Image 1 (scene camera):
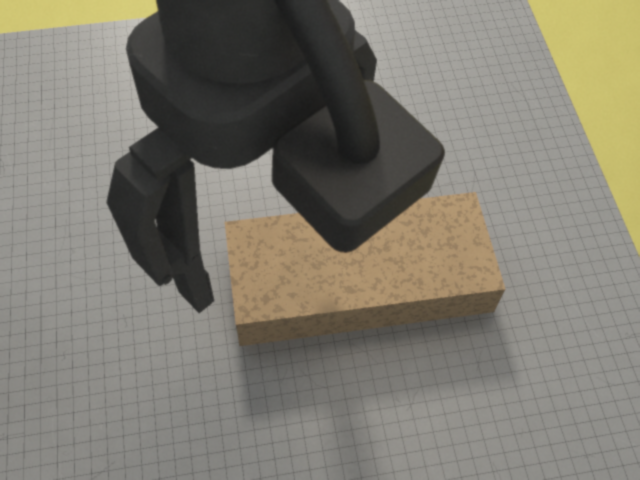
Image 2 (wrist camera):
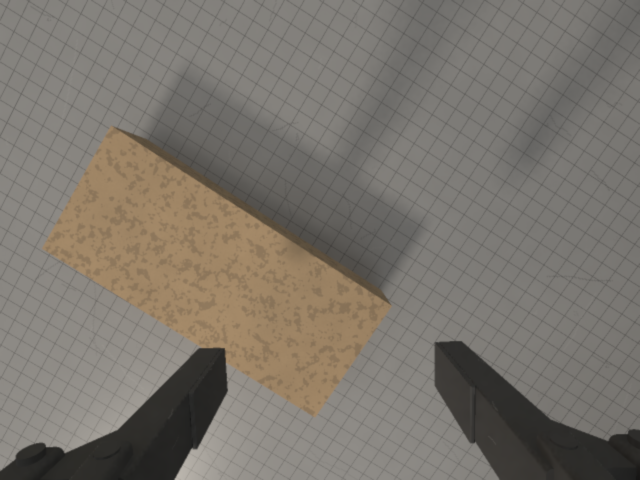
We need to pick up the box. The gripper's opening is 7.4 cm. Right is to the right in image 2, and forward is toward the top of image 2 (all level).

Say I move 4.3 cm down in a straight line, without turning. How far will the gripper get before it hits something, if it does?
About 3.6 cm
